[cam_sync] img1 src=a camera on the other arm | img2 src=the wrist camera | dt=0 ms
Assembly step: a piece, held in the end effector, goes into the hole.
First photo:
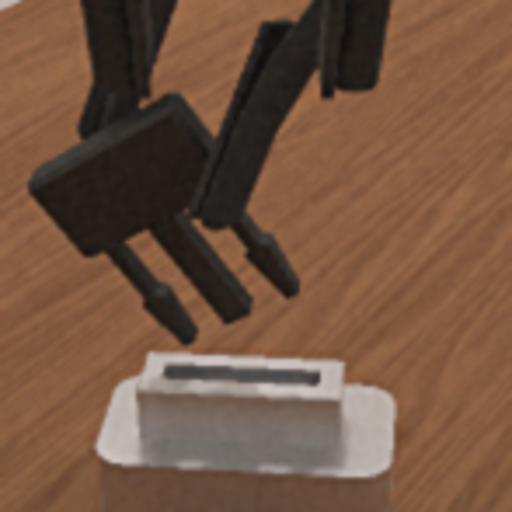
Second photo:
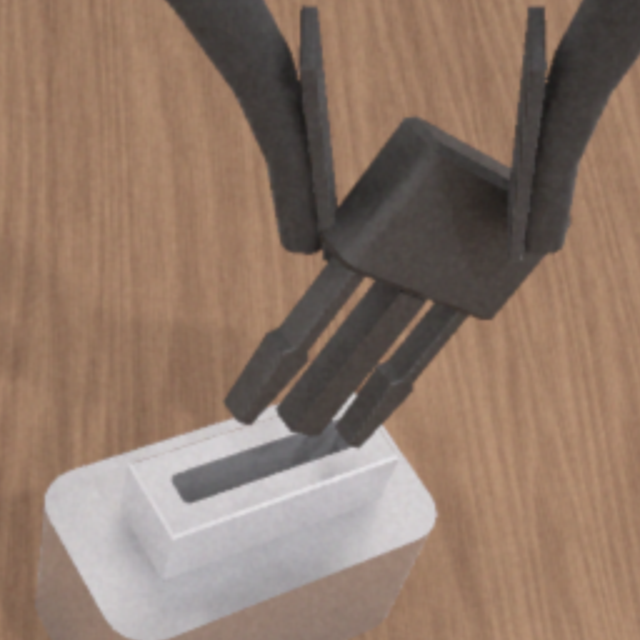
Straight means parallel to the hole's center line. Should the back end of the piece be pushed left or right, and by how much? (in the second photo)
Left, 19°

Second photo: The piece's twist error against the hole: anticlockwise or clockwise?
The twist error is clockwise.

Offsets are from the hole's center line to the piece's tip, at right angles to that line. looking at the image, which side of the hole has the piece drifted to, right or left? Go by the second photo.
right

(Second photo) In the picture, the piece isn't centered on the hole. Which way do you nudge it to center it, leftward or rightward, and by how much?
Leftward, 1.9 mm

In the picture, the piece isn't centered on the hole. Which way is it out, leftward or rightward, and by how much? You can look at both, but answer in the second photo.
Rightward, 1.9 mm

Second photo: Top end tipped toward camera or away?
away

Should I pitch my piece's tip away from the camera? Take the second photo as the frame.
Yes.

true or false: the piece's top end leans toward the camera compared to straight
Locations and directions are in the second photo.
false

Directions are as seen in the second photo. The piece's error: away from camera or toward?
Toward the camera.

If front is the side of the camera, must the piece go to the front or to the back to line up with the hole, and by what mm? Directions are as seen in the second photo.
To the back, 1.8 mm.
